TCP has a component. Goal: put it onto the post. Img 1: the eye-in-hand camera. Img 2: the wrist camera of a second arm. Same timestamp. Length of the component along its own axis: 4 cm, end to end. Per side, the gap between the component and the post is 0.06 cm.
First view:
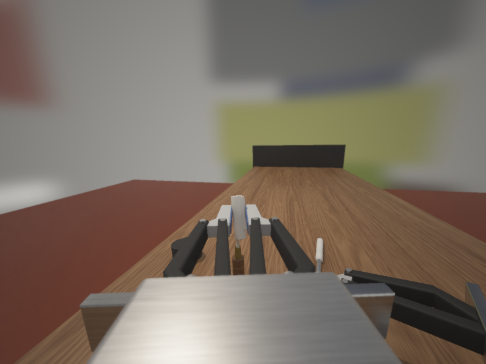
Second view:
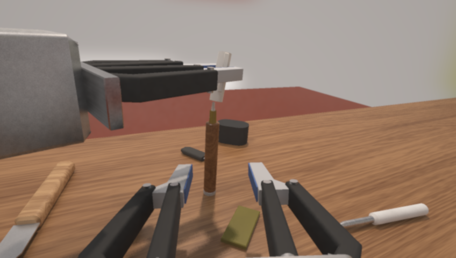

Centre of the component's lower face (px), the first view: (240,238)
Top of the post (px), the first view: (237,239)
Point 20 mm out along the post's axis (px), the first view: (237,220)
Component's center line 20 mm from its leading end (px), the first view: (238,216)
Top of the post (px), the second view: (213,102)
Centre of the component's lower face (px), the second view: (215,101)
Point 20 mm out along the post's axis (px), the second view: (214,78)
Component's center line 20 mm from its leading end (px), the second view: (220,77)
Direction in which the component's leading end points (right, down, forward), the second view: [-0.19, 0.97, 0.13]
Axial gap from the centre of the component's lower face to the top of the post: 1.5 mm
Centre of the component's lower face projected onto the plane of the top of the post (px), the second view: (215,103)
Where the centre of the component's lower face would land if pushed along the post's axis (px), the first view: (240,239)
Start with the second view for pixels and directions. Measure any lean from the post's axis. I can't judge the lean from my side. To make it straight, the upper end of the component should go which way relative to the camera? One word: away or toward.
toward
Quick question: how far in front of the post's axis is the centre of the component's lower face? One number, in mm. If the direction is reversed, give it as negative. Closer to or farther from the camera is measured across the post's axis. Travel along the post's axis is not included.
2.0
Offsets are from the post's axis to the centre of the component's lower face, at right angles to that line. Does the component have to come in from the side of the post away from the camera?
No
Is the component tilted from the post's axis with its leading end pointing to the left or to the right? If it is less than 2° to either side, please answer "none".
Left
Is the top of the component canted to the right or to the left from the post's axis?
Right
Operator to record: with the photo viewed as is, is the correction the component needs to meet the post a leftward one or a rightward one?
Leftward
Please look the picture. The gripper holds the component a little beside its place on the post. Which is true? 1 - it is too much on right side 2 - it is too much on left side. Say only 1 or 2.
1
